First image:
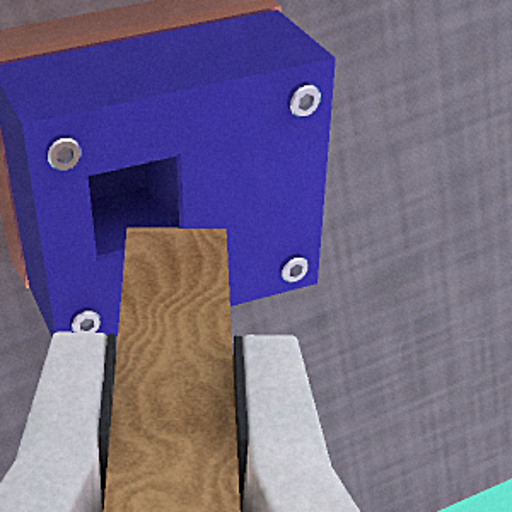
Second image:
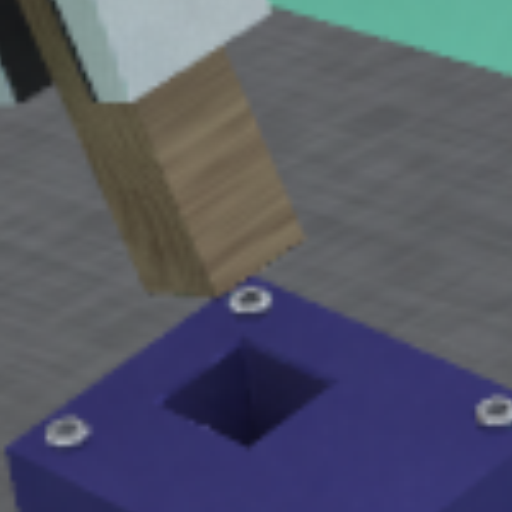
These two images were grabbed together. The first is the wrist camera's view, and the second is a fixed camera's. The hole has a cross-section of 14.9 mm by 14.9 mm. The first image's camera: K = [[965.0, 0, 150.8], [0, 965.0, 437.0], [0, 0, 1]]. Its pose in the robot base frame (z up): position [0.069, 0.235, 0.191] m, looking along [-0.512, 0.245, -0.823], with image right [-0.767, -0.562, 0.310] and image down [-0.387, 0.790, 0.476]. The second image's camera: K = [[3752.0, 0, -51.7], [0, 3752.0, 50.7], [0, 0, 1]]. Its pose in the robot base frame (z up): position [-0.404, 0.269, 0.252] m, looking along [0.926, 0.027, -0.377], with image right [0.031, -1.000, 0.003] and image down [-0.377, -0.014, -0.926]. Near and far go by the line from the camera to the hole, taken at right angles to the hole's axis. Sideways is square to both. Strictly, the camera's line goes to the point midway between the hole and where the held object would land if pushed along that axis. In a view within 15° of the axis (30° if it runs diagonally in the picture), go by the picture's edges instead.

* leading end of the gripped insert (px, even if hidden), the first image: (175, 267)
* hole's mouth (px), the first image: (136, 208)
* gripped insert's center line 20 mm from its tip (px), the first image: (174, 352)
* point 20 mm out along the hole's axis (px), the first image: (179, 274)
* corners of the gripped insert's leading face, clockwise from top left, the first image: (130, 228), (222, 229), (218, 304), (131, 303)
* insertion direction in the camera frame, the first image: [-0.33, -0.65, 0.68]
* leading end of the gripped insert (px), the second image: (226, 268)
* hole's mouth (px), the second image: (244, 390)
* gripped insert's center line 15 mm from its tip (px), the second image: (178, 157)
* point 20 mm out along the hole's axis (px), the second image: (223, 256)
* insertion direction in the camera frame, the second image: [0.16, 0.85, 0.51]
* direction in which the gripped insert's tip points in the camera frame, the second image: [0.39, 0.89, 0.23]
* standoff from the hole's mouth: 18 mm
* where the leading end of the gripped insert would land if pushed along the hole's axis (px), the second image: (245, 391)
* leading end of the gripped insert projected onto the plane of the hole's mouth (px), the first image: (137, 208)
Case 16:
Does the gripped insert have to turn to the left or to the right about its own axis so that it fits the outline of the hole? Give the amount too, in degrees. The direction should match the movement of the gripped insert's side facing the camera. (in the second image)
3° right
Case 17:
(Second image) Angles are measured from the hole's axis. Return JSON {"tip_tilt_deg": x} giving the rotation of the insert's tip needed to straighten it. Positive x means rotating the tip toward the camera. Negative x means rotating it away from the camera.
{"tip_tilt_deg": -16}
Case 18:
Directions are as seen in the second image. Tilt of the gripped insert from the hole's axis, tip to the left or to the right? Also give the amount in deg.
14° right
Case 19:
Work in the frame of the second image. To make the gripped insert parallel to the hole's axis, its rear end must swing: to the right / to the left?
right
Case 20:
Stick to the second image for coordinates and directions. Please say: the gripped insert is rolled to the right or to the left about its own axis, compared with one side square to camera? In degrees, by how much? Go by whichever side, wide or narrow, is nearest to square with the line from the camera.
32° right
